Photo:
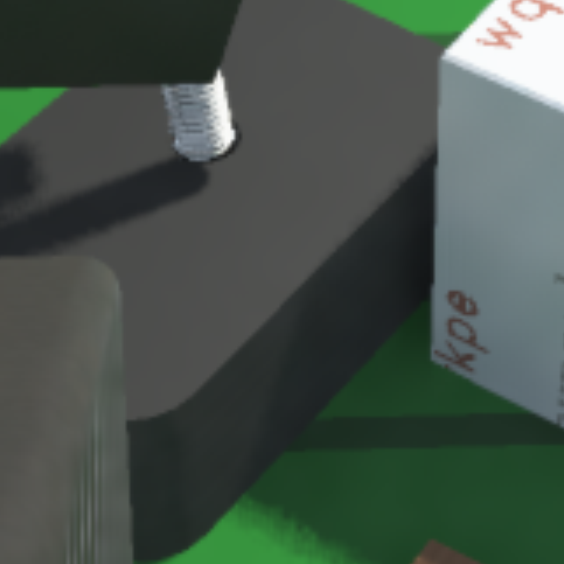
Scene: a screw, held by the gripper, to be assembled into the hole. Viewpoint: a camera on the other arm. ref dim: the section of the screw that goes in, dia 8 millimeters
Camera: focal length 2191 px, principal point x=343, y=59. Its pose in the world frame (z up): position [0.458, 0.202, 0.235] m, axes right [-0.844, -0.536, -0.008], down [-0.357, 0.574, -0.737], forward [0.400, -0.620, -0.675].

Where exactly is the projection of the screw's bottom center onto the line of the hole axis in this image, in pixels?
x=201, y=109

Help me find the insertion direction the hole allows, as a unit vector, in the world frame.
[0.00, 0.00, -1.00]

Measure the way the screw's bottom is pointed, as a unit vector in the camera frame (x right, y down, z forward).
[0.10, 0.72, 0.69]

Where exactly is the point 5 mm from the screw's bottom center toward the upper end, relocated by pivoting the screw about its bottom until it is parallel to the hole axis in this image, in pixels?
x=201, y=111

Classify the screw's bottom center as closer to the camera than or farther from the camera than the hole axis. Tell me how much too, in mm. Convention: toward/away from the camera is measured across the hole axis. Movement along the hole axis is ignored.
6 mm closer

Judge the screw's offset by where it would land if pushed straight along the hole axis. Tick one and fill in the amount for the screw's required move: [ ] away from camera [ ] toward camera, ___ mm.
Away from camera, 6 mm

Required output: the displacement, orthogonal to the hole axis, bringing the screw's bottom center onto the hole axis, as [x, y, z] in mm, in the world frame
[3.4, -4.6, 0.0]

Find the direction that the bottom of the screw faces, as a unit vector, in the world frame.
[-0.06, -0.07, -1.00]

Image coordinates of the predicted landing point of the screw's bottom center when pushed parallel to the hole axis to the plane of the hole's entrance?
x=205, y=167

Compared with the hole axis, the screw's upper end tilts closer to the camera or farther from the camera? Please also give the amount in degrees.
1° closer

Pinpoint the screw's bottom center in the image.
x=203, y=139

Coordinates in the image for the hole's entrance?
x=203, y=137

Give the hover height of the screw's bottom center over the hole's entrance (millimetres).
5

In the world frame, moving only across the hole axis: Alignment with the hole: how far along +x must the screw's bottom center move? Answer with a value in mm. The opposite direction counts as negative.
3
